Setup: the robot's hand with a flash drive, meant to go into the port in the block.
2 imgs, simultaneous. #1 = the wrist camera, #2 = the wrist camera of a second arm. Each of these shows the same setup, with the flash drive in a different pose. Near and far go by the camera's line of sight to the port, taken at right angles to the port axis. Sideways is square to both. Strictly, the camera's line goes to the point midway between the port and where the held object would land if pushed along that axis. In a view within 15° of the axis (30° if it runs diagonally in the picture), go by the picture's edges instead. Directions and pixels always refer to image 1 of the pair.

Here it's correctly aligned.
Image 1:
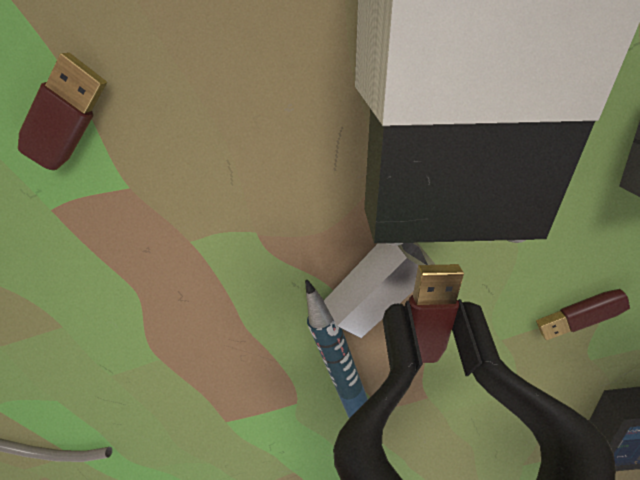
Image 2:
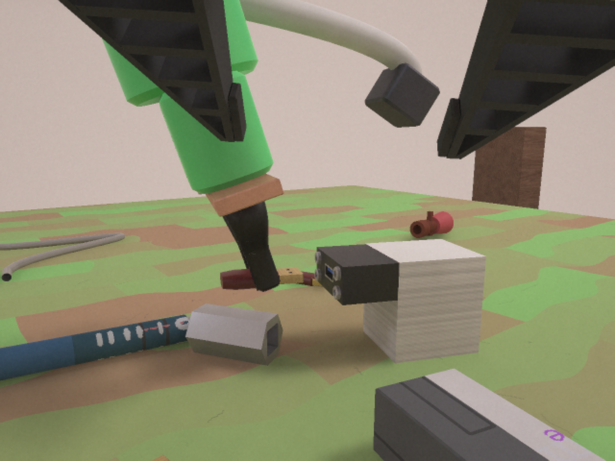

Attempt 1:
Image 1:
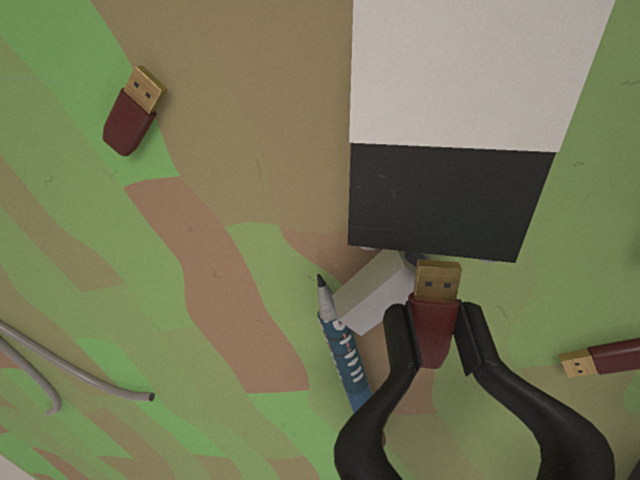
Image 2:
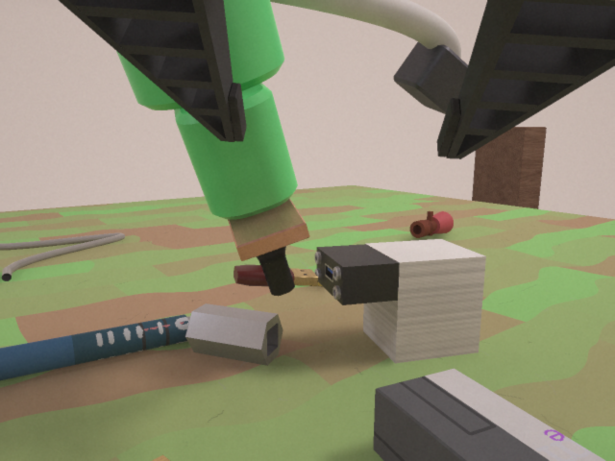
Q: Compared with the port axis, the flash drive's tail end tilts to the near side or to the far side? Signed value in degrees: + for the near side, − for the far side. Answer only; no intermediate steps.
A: 6
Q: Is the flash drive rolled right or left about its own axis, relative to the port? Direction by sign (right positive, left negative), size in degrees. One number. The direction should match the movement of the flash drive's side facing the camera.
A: 4
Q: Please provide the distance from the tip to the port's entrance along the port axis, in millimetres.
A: 9
